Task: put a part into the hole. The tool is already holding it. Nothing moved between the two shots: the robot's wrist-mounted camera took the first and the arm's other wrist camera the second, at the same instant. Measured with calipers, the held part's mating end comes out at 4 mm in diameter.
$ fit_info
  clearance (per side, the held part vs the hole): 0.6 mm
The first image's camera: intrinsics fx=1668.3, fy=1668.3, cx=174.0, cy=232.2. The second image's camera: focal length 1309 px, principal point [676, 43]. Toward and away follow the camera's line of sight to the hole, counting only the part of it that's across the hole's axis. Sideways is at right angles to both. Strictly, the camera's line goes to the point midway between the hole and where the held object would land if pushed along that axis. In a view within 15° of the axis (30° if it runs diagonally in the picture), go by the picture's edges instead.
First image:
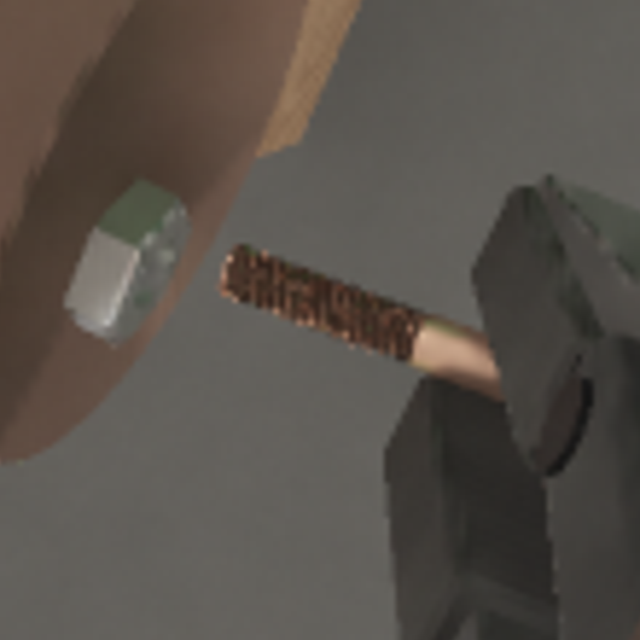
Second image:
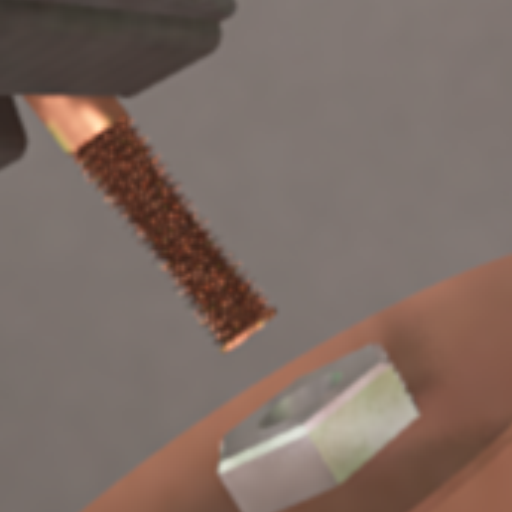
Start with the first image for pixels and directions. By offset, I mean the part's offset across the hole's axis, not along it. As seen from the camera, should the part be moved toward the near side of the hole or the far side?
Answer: near

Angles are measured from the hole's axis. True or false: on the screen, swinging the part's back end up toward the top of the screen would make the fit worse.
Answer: True

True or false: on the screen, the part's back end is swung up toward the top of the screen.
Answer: True

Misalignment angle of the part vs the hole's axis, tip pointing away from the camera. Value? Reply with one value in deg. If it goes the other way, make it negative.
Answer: 2

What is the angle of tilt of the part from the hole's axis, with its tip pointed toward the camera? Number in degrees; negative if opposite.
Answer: -2
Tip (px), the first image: [230, 268]
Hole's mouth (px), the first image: [153, 275]
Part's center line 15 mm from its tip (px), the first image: [434, 344]
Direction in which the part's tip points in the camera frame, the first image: [-0.90, -0.33, 0.29]
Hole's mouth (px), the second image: [300, 399]
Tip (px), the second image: [250, 332]
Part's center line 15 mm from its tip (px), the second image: [89, 121]
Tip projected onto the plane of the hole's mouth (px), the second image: [287, 393]
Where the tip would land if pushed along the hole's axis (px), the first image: [178, 241]

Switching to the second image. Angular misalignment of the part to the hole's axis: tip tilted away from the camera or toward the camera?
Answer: Toward

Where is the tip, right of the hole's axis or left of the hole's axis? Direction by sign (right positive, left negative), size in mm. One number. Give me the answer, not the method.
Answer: 0

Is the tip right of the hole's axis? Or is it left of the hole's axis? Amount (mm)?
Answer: 0 mm
